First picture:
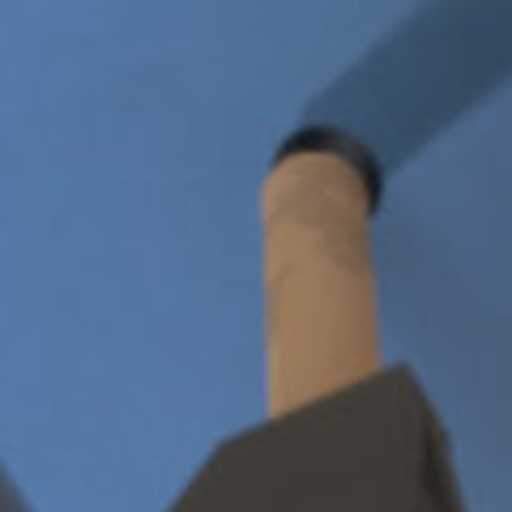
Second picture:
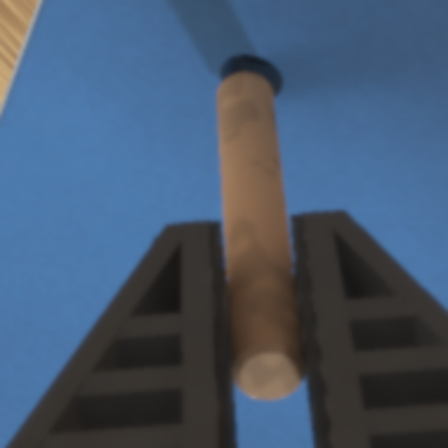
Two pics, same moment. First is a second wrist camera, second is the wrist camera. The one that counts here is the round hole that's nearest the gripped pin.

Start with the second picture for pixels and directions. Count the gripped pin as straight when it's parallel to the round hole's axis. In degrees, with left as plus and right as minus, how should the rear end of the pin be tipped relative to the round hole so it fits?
+11.2°

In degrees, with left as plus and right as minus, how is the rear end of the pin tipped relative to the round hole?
-11.2°

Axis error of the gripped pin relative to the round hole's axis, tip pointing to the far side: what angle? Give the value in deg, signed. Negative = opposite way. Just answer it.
+17.5

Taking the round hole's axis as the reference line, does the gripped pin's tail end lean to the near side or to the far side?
near side
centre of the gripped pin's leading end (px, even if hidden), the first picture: (313, 191)
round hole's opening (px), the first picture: (326, 180)
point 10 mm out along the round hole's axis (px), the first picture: (255, 272)
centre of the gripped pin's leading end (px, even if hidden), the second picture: (244, 93)
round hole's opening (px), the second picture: (251, 78)
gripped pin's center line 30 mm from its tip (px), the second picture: (267, 354)
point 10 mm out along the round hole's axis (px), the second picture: (223, 173)
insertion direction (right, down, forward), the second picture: [0.25, -0.61, 0.76]
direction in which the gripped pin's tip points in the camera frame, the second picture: [0.00, -0.40, 0.92]
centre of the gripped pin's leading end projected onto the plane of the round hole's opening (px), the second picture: (249, 77)
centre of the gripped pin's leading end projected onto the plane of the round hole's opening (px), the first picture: (325, 176)

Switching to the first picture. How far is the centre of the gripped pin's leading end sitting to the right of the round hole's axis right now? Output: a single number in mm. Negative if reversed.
0
